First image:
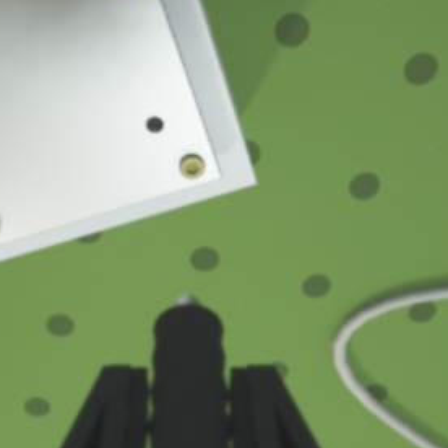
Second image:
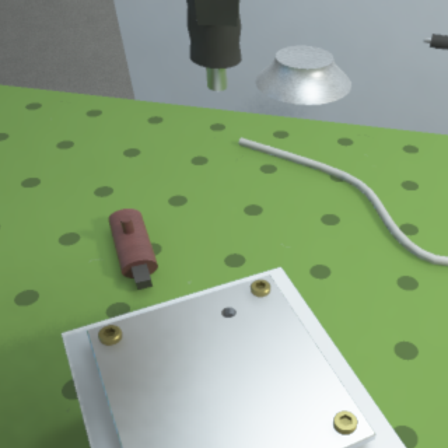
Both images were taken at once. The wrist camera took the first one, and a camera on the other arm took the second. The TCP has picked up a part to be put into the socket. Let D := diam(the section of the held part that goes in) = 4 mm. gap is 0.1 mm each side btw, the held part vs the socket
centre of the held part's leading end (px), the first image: (188, 304)
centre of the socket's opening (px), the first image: (154, 124)
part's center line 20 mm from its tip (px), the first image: (189, 414)
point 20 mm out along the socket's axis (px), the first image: (154, 166)
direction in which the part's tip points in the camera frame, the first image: [0.00, -0.51, 0.86]
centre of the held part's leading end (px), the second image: (217, 86)
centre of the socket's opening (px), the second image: (228, 312)
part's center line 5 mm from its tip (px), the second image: (216, 60)
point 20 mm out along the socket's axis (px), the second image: (222, 258)
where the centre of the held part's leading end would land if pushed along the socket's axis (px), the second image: (236, 299)
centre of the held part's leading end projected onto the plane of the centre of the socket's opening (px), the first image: (178, 135)
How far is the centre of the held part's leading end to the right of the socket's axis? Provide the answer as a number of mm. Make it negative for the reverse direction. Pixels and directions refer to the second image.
+3
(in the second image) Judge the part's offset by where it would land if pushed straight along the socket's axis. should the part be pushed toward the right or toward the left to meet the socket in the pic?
toward the left
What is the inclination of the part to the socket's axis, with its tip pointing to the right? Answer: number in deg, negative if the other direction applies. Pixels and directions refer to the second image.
-2
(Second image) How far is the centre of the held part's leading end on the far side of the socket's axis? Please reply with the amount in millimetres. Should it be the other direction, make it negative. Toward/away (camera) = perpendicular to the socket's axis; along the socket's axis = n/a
+5
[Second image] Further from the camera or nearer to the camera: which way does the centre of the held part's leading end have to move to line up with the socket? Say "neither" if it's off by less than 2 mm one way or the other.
nearer
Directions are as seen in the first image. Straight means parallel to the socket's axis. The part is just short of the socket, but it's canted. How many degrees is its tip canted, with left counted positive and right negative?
-2°
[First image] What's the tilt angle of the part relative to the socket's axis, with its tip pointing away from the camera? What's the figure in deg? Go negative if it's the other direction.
-2
